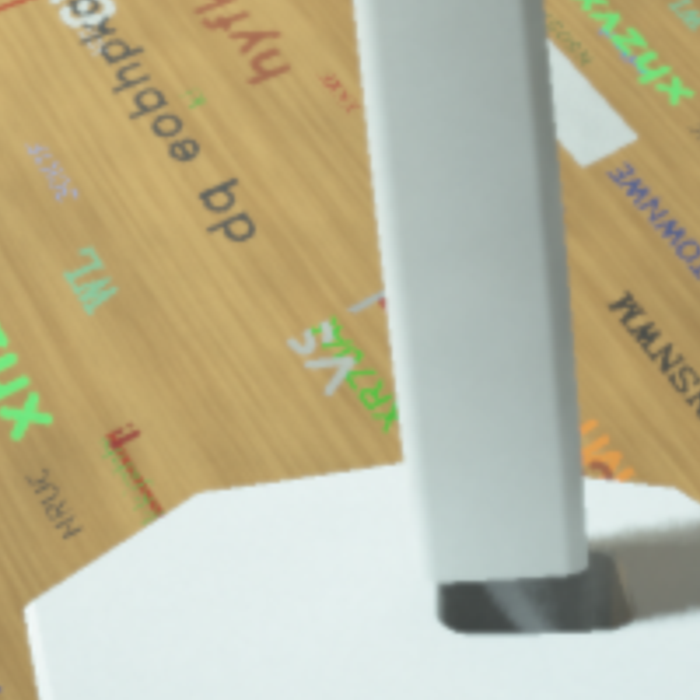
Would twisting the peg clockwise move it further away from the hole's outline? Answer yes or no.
Yes
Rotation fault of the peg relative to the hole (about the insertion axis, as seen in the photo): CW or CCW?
CW
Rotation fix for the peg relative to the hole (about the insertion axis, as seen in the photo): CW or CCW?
CCW
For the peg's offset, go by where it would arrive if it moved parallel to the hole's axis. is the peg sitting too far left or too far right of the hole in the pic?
too far left
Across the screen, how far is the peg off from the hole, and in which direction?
1.9 mm to the left
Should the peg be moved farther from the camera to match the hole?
Yes
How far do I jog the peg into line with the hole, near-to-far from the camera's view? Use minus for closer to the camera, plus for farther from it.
+0.9 mm
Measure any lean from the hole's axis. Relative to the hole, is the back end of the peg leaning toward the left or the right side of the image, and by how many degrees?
Toward the left side, 5 degrees
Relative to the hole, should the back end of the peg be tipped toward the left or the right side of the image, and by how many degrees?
Toward the right side, 5 degrees
